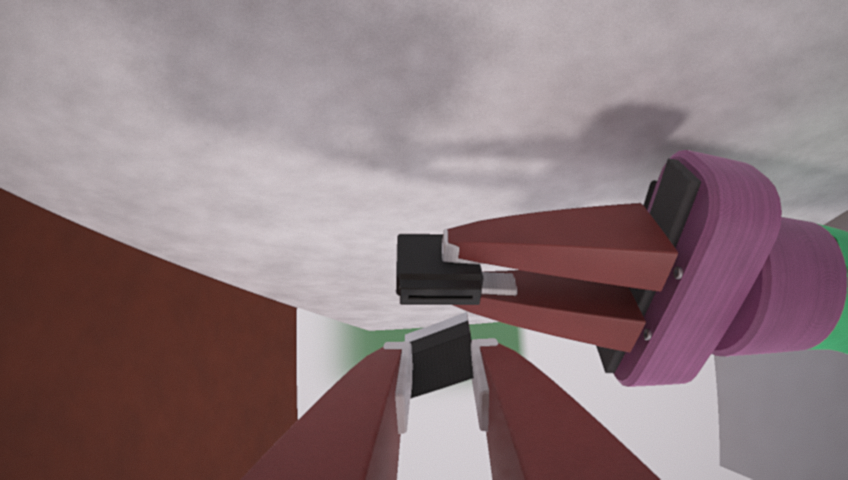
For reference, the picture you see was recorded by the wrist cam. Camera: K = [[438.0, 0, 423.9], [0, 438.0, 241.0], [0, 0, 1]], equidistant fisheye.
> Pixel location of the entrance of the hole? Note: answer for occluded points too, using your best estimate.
(440, 297)
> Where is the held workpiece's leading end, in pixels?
(435, 324)
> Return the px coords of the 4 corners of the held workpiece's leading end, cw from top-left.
(405, 334), (465, 311), (466, 313), (406, 336)
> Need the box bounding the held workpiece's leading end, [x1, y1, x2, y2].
[405, 311, 466, 336]
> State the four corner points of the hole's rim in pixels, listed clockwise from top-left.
(409, 295), (472, 296), (471, 299), (409, 298)
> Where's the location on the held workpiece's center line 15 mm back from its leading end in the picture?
(438, 357)
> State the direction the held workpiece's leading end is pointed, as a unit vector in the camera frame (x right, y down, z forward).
[-0.04, -0.54, 0.84]
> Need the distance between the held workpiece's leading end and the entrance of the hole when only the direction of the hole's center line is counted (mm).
16.7 mm
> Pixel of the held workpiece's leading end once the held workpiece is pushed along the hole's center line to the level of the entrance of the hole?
(433, 291)
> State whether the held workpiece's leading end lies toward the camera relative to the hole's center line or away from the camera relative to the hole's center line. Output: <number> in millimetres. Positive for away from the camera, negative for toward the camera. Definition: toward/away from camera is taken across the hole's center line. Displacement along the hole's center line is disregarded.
-3.0
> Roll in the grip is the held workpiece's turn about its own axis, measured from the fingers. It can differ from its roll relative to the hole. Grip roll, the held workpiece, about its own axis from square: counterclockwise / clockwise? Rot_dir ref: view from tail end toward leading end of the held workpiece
Counterclockwise
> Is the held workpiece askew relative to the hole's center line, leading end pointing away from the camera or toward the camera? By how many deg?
Away, 1°
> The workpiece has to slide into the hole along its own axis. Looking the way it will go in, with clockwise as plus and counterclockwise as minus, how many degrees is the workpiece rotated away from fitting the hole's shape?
-28°
